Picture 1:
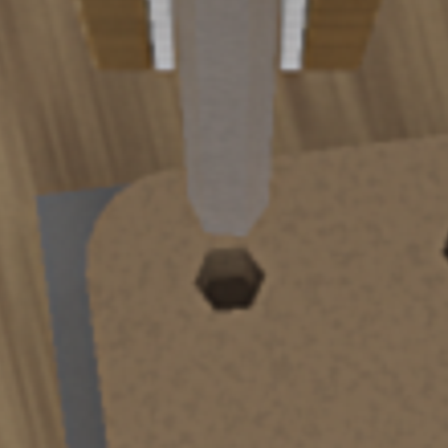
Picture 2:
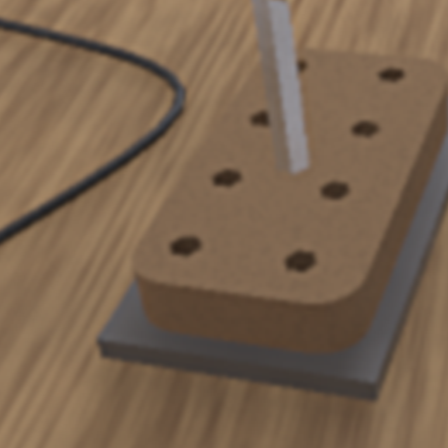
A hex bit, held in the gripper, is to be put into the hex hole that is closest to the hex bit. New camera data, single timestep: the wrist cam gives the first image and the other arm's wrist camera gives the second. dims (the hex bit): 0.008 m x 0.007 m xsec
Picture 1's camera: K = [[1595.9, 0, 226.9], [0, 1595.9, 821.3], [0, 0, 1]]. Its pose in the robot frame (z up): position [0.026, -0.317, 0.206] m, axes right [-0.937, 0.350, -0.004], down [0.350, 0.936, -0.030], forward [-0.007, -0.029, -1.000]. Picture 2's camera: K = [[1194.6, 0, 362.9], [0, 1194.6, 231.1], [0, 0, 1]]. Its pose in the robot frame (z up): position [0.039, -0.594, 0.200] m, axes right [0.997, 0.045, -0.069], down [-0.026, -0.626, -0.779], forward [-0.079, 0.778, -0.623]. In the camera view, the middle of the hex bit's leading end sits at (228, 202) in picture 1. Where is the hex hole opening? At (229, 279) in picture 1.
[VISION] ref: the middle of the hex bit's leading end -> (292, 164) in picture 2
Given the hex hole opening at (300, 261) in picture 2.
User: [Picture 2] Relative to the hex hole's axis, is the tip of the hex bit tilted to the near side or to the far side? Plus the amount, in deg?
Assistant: 0 deg

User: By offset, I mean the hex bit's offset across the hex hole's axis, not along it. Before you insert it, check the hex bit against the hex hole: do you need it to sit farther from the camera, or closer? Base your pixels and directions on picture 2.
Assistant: Closer

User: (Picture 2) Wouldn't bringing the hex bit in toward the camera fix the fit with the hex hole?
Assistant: Yes

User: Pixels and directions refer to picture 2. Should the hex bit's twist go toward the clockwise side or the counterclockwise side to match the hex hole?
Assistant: counterclockwise

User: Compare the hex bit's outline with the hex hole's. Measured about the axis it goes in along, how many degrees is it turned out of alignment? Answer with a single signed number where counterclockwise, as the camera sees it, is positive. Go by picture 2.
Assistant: -12 degrees

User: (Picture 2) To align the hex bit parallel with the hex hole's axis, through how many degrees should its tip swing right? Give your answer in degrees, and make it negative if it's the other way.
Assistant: 0
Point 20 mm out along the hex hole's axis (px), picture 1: (229, 208)
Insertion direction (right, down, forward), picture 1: [0.00, 0.03, 1.00]
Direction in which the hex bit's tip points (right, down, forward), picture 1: [0.00, 0.04, 1.00]
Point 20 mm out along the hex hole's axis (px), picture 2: (291, 192)
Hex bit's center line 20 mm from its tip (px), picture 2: (282, 87)
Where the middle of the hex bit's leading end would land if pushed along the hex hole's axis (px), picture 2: (304, 255)
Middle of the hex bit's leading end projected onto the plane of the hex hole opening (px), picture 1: (229, 296)

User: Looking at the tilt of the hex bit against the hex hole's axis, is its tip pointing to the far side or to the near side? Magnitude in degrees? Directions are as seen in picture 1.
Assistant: 1 deg to the near side
